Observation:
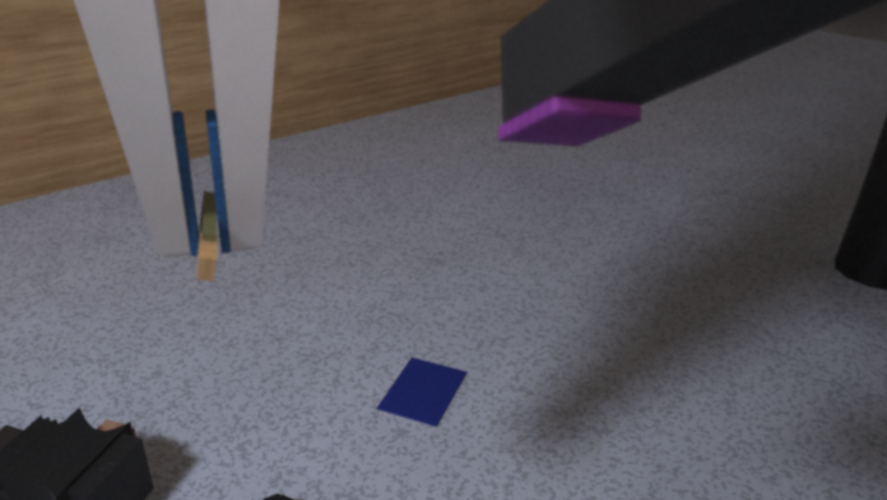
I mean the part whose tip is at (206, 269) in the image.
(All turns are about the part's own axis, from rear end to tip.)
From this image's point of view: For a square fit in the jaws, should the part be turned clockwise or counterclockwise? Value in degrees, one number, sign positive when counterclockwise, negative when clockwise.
12
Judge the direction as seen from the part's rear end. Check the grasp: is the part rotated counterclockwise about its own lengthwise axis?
yes
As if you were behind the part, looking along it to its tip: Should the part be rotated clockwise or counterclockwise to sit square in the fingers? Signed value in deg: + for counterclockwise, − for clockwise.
-12
